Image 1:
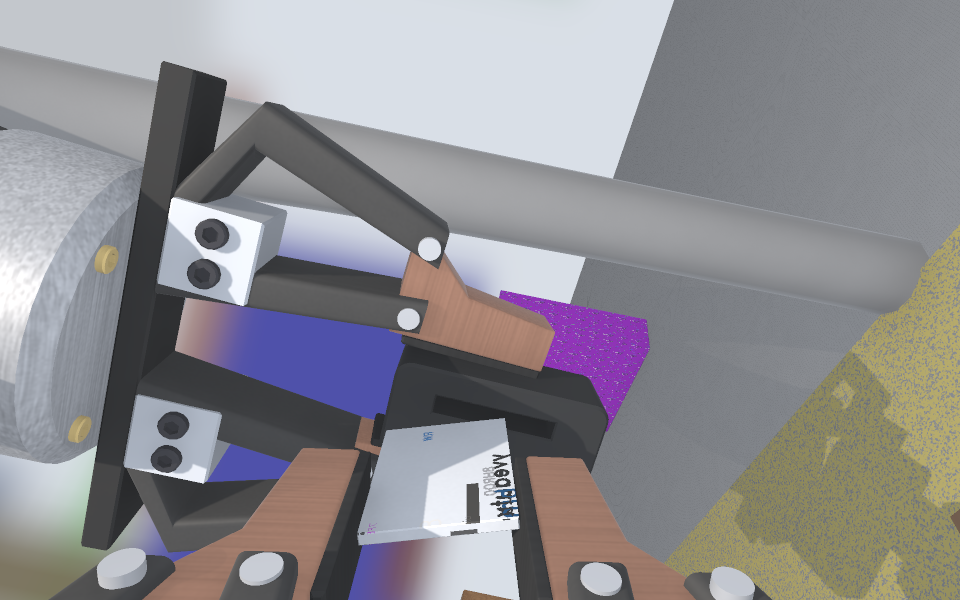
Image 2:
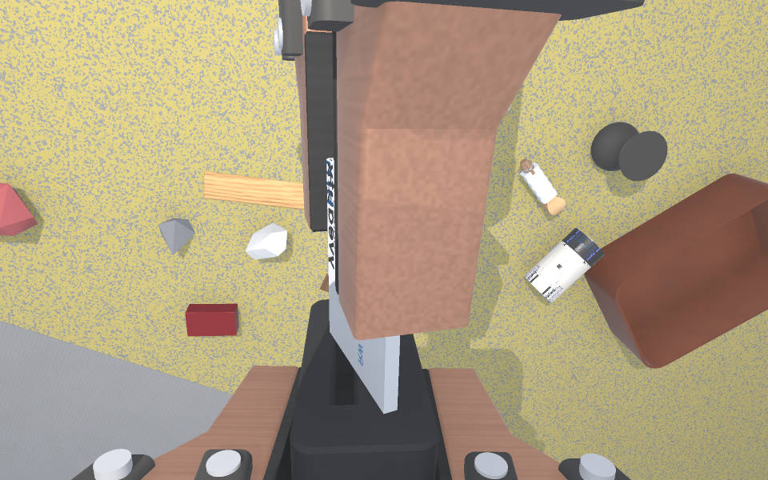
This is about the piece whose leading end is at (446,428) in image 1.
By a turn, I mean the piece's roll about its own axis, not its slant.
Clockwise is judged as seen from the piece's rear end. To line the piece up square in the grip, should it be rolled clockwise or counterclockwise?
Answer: Clockwise

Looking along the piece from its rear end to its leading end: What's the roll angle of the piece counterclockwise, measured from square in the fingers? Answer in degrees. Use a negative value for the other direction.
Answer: +9

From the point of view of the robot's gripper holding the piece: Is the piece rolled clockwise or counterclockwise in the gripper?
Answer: Counterclockwise
